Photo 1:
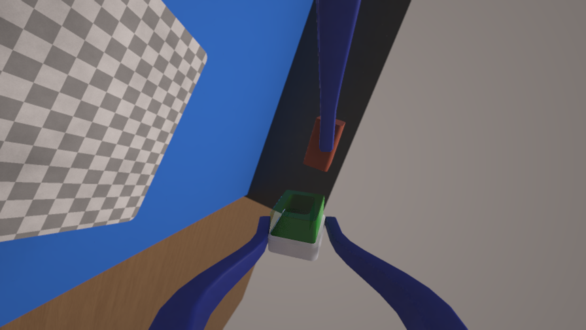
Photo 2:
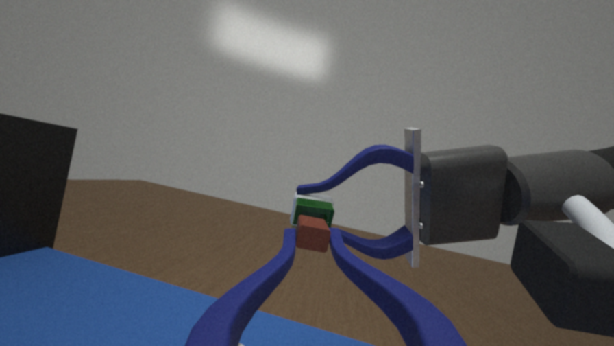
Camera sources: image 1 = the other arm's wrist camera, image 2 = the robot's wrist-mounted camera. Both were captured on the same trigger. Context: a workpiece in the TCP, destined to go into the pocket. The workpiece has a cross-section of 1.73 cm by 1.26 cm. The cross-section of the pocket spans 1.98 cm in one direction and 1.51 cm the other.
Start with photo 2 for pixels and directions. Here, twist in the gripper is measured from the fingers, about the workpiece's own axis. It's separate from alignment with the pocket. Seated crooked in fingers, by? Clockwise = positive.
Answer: +12°
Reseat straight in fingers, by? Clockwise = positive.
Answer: -12°
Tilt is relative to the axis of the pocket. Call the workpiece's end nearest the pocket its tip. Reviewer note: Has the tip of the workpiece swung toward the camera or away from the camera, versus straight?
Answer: The tip has swung 14° away from the camera.
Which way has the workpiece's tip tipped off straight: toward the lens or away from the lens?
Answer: Away from the lens, by 14°.
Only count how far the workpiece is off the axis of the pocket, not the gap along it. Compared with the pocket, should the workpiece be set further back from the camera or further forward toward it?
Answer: Further back
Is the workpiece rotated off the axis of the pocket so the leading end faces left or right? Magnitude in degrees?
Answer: left, 3°
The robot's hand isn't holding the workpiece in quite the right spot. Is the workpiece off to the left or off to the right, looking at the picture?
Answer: It's off to the left.
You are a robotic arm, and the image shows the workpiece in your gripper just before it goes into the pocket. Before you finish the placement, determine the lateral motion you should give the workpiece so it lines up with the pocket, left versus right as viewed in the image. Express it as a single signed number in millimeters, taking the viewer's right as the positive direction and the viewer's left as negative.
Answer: +2 mm
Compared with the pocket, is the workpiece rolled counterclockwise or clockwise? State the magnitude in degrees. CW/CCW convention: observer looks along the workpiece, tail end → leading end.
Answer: clockwise, 2°
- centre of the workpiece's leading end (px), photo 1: (317, 162)
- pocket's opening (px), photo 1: (299, 203)
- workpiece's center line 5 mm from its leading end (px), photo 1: (320, 154)
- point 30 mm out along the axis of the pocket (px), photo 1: (300, 150)
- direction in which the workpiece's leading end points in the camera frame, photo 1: [-0.25, 0.90, 0.37]
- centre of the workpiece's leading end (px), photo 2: (310, 226)
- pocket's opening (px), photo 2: (312, 221)
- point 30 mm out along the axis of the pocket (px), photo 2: (316, 245)
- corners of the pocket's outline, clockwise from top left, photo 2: (301, 210), (327, 214), (323, 232), (298, 228)
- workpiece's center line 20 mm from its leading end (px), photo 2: (312, 237)
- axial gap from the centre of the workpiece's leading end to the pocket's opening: 0.023 m
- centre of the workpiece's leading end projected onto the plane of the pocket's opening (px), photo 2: (308, 210)
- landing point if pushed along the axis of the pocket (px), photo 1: (315, 201)
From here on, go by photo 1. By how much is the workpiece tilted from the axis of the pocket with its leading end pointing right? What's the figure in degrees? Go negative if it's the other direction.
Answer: -14
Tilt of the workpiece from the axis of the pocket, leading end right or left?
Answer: left
